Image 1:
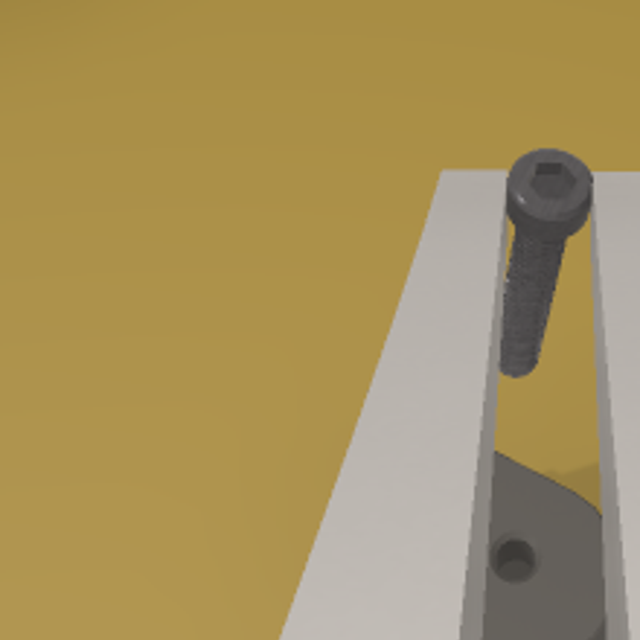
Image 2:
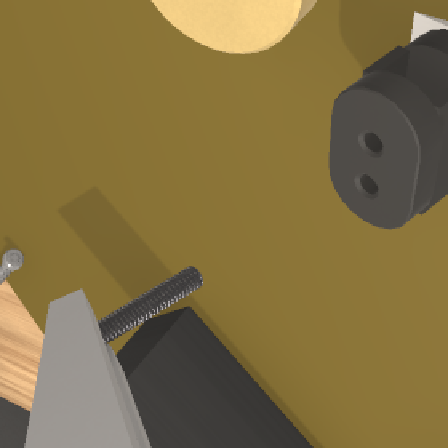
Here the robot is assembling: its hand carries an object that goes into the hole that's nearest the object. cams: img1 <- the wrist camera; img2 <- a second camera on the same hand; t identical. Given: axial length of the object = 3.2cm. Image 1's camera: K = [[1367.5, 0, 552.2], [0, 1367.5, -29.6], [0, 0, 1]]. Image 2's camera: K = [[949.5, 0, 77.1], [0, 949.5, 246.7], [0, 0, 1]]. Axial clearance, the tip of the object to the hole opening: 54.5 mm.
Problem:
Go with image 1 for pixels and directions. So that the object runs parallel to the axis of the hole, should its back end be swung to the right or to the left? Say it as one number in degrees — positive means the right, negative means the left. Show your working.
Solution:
Tip at [514, 357]
30 mm back along its center line: [549, 196]
If it were straight, that would be at [511, 188]
The difference has a component of 37.7 px to the right
At about 11.19 px/mm, that's 37.7 / 11.19 = 3.4 mm
Its back end leans asin(3.4 / 30) = 7° that way, so its tip points to the left
Final answer: -7
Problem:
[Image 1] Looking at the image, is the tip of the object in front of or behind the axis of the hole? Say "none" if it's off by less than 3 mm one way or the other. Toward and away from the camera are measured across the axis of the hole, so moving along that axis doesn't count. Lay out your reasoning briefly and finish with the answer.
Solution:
Image 1: tip at [514, 357], hole at [515, 556]
Image 2: tip at [195, 276], hole at [371, 144]
Let g be the gap along the axis, d the offset away from image 1's camera, and s the offset to the right in image 1
s ≈ 0.5 mm
In image 1 it looks 19.3 mm out along the axis: 0.37 g + 0.93 d = 19.3
In image 2 it looks 42.6 mm out along the axis: 0.79 g + 0.55 d - 0.27 s = 42.6
Solving: g = 54.8 mm, d = -1.1 mm
Final answer: none
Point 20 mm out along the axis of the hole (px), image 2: [309, 190]
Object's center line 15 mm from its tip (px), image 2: [138, 310]
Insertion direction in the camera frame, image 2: [0.77, -0.54, 0.35]
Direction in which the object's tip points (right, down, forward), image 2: [0.80, -0.44, 0.40]
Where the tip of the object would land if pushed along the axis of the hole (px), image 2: [373, 142]
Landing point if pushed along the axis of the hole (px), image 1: [519, 562]
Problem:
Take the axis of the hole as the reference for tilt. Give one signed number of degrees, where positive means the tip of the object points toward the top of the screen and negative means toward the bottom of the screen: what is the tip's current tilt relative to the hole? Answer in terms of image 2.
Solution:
-5
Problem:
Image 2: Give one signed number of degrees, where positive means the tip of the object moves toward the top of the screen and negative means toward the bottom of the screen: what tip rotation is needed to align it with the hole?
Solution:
5
